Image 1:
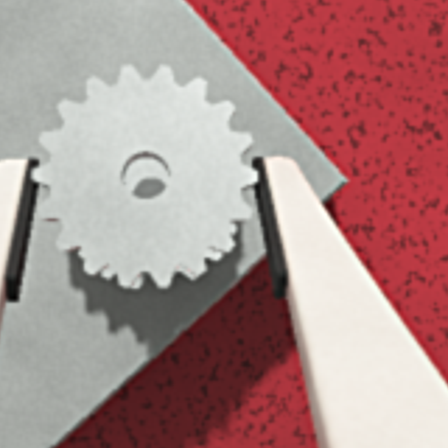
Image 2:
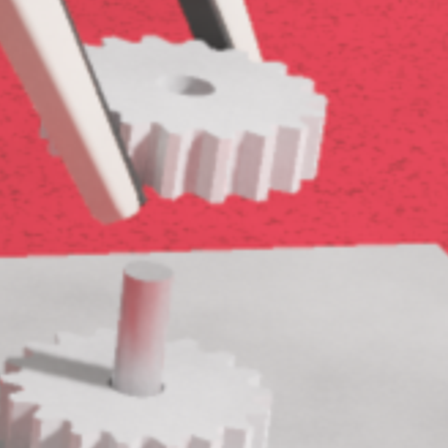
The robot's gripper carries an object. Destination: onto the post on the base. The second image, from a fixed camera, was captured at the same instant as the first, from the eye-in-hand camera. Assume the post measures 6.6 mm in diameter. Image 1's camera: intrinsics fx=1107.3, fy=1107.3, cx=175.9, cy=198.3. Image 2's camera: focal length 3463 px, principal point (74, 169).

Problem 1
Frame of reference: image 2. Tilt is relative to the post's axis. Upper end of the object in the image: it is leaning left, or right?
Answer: right
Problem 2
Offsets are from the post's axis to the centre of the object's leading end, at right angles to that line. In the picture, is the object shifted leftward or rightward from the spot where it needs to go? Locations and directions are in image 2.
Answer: It's shifted rightward.
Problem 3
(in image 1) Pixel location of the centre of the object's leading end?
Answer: (146, 180)
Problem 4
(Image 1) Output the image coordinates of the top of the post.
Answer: (151, 195)
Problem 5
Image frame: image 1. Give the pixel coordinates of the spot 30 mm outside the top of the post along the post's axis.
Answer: (152, 187)
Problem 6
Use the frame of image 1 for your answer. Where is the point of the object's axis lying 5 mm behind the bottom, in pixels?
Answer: (145, 177)
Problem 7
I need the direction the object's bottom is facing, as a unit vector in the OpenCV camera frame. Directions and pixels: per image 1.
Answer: [-0.01, 0.07, 1.00]
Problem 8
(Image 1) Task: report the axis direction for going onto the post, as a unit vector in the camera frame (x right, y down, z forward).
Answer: [-0.03, 0.04, 1.00]
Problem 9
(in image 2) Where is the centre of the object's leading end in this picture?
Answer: (177, 147)
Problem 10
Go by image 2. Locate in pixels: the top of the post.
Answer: (148, 271)
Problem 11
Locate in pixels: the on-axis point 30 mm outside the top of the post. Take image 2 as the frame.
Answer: (171, 56)
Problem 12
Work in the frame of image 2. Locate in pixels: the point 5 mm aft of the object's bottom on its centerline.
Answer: (182, 111)
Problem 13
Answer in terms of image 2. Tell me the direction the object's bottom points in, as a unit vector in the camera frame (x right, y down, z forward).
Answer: [-0.12, 0.92, 0.36]
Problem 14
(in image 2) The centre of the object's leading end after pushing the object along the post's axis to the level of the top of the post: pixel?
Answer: (164, 272)
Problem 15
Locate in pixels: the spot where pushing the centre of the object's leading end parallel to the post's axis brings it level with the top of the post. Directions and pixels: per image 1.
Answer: (146, 185)
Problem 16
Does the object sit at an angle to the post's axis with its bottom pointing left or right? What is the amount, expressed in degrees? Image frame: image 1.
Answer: 0.8° right
